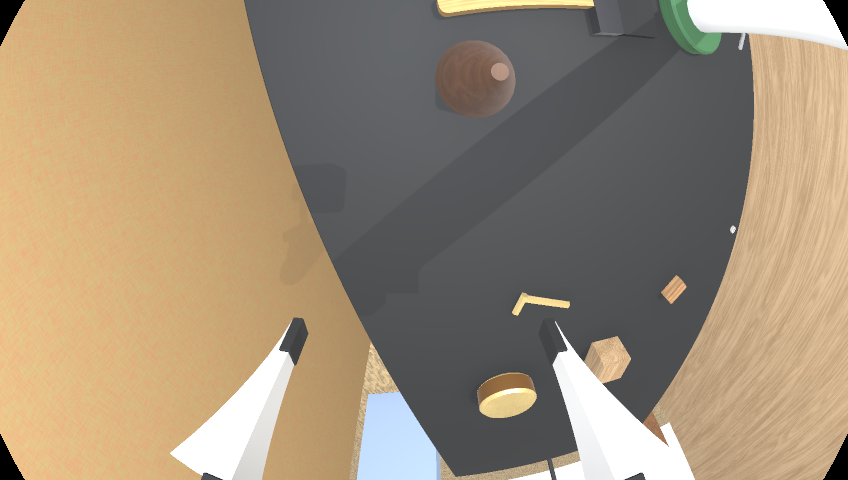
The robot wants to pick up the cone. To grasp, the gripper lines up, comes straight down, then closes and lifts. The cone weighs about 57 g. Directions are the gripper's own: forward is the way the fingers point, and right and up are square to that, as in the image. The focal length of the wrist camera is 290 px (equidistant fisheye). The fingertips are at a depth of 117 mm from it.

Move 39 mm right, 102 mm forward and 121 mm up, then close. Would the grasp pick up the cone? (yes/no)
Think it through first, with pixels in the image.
Open fingertips: (403, 46) and (562, 60)
Their height above the table: 48 mm
Way in: clear.
The fingers overlap it by 4 mm from their tips.
They only catch its edge, so the first finger pushes it aside.
Answer: no
